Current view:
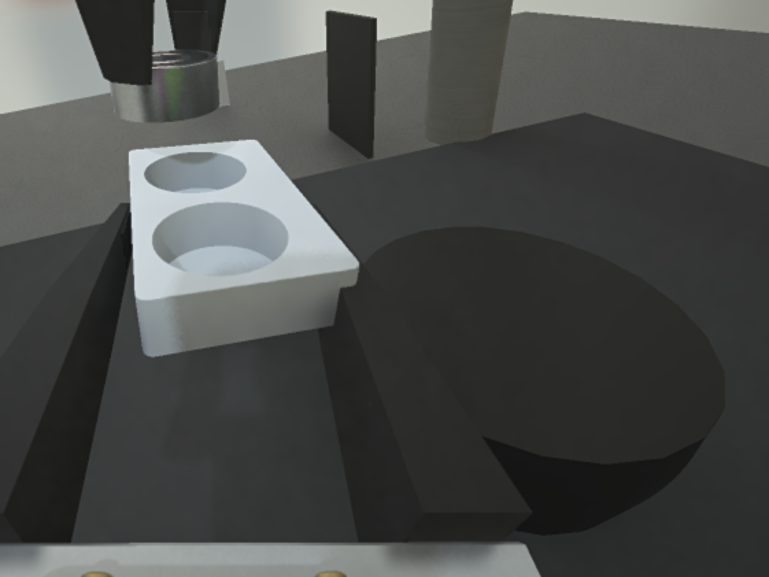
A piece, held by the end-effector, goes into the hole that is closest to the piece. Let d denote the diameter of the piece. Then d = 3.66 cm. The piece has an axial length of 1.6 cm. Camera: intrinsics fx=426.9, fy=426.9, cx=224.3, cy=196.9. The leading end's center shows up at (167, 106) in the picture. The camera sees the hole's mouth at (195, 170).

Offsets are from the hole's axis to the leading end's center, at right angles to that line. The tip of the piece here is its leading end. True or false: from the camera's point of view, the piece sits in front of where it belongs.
False

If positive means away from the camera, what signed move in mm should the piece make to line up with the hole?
-5 mm

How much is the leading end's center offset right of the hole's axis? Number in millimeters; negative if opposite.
-9

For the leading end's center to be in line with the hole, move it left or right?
Right

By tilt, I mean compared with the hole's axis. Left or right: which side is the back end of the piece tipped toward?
Left

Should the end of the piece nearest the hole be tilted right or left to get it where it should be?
left
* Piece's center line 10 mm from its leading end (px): (164, 77)
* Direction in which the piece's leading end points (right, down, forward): [0.04, 0.89, 0.46]
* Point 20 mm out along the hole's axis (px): (192, 117)
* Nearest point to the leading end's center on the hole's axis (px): (192, 109)
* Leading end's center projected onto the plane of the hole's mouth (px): (172, 166)
